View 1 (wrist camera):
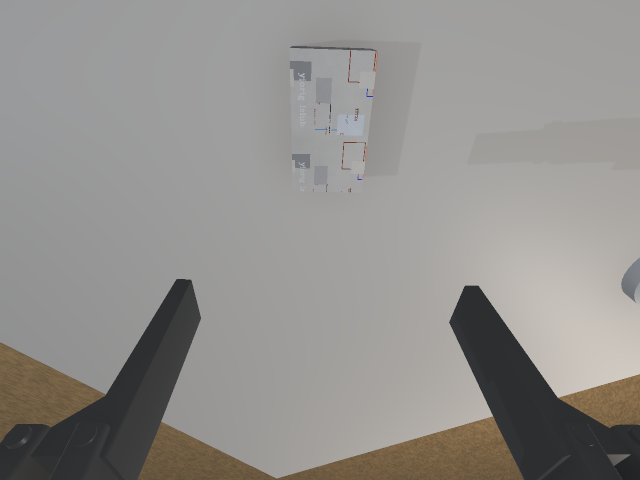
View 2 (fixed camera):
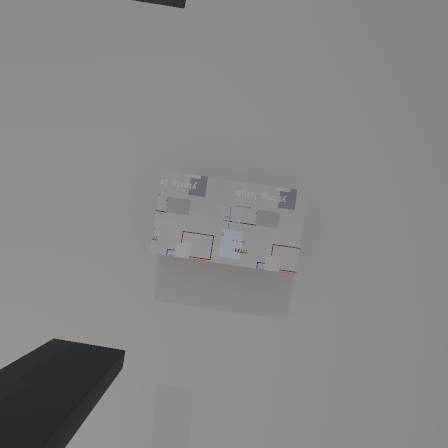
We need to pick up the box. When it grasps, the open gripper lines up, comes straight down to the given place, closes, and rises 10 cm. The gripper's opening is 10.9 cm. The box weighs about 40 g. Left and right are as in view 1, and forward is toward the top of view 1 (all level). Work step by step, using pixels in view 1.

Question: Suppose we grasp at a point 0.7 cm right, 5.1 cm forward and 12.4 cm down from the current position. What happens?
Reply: Open fingertips: (249, 104) and (414, 112)
Their height above the table: 3.5 cm
Way in: clear.
Between the pads: nothing. They close 0.4 cm short of it.
Answer: The fingers miss it, and close on air.
